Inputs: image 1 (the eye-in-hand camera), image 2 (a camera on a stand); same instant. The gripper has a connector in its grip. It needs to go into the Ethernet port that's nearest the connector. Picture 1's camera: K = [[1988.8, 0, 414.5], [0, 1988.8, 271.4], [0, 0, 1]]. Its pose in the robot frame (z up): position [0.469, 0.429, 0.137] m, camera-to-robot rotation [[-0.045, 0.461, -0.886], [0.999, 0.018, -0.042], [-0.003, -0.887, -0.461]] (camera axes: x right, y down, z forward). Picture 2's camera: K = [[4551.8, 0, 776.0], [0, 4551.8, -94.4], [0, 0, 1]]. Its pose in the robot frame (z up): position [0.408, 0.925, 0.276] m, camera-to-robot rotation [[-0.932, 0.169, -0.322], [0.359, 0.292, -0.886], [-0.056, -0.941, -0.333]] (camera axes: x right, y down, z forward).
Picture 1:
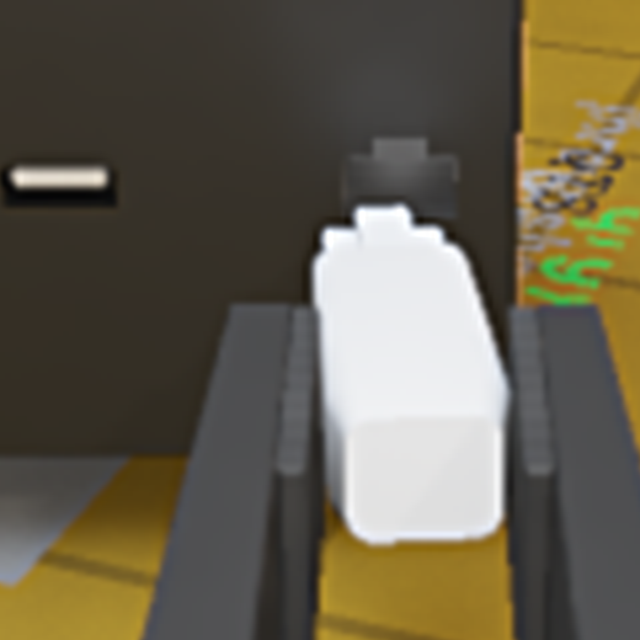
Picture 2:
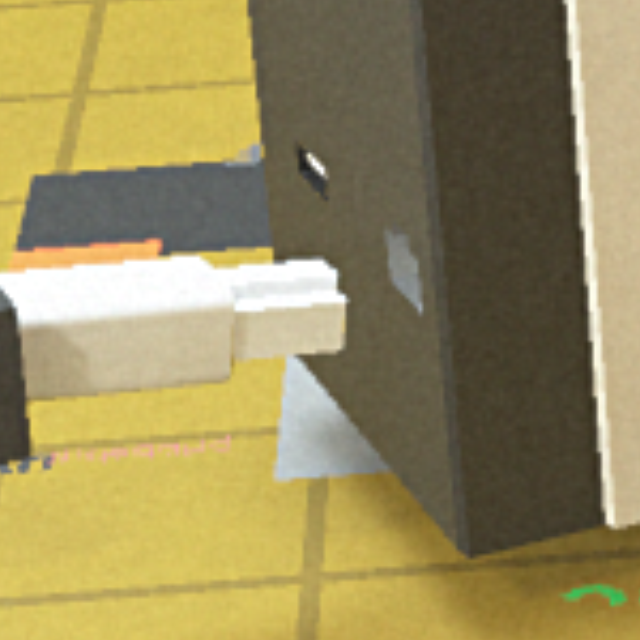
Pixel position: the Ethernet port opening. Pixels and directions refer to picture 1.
[399, 187]
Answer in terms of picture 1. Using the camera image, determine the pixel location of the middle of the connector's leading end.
[381, 259]
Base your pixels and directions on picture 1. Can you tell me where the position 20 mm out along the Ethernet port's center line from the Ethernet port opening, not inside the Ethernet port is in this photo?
[398, 273]
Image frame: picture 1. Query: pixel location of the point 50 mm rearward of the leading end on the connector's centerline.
[418, 447]
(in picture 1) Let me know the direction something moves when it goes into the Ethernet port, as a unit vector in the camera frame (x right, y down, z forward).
[0.00, -0.46, 0.89]
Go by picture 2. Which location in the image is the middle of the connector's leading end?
[327, 308]
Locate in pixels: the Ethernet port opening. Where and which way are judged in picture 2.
[403, 270]
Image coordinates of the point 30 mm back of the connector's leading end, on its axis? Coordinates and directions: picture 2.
[99, 330]
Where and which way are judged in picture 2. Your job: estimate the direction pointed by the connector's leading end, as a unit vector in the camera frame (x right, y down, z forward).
[0.88, -0.04, 0.48]
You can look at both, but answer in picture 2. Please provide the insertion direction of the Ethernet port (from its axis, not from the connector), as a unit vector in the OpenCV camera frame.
[0.91, -0.18, 0.36]
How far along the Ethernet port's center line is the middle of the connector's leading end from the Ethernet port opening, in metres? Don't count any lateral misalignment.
0.010 m
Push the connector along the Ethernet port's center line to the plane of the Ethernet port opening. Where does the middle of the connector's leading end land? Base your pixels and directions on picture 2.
[401, 292]
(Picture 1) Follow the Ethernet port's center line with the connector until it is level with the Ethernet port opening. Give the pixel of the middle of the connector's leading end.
[383, 218]
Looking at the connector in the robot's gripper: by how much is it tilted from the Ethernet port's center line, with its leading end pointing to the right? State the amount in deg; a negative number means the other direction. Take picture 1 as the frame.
-4
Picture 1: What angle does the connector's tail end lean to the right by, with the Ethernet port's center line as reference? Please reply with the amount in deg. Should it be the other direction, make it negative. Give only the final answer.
4
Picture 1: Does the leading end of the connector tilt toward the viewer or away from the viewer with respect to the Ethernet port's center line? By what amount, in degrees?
Away, 10°
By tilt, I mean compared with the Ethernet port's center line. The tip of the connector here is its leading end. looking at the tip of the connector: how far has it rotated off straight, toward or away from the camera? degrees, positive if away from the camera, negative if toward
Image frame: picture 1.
+10°
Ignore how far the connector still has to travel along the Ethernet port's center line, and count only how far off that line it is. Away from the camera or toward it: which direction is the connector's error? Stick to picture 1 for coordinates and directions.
Away from the camera.
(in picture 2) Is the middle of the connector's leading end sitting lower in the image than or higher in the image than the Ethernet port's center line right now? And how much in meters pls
Lower, 0.003 m
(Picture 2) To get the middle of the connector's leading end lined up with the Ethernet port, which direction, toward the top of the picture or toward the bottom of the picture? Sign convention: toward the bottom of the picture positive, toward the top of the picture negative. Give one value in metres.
-0.003
